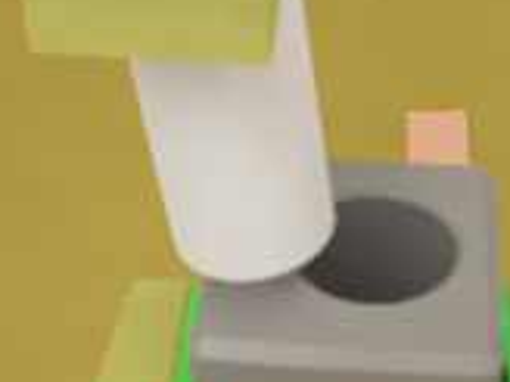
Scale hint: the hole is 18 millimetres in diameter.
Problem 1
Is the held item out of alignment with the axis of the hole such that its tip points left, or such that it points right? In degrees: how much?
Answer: right, 7°

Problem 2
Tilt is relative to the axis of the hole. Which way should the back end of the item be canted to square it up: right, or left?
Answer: It should be canted right.

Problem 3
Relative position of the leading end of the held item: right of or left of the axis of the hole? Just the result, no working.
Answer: left

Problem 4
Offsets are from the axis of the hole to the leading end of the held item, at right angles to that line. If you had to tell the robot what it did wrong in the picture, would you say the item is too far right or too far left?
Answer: I'd say it's too far left.
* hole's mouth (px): (375, 243)
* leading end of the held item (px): (255, 233)
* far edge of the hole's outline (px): (371, 192)
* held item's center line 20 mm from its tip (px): (223, 76)
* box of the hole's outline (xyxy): [292, 192, 457, 300]
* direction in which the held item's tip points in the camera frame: [0.10, 0.87, 0.48]
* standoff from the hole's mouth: 1.4 mm
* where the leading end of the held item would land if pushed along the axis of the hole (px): (255, 243)
